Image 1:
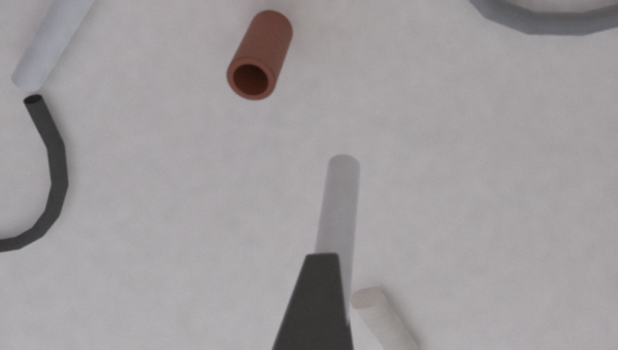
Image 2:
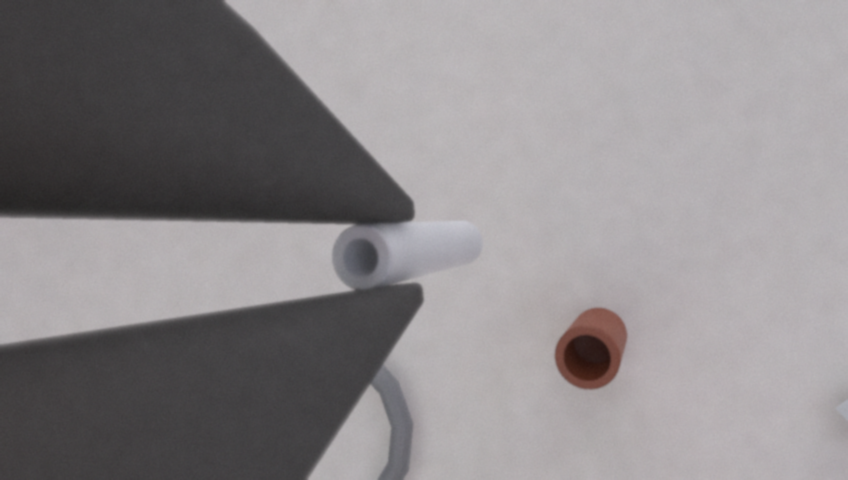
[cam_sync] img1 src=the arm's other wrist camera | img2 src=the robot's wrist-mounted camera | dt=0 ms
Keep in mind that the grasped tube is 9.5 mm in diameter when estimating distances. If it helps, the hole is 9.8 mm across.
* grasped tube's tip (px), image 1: (343, 167)
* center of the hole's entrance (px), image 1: (250, 80)
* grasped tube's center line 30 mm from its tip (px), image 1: (334, 248)
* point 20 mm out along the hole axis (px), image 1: (232, 124)
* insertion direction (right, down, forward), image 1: [0.13, -0.66, 0.74]
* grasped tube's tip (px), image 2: (461, 243)
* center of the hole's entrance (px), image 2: (586, 357)
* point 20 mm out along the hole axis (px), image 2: (575, 380)
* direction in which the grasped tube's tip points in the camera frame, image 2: [0.33, -0.03, 0.94]
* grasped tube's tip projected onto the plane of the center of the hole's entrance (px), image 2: (468, 242)
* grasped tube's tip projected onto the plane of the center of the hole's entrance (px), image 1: (345, 154)
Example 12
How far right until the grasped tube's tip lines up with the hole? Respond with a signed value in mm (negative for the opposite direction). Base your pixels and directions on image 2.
25.8
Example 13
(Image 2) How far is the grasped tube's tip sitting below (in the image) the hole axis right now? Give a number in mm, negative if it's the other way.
-24.1
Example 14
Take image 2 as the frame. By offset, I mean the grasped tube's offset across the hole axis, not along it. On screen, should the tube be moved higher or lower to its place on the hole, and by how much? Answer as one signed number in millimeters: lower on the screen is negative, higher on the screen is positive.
-24.1 mm
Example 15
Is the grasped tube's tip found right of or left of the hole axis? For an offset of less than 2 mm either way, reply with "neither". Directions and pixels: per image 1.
right
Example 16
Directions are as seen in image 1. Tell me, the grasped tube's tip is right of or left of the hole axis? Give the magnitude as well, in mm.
right, 31.0 mm
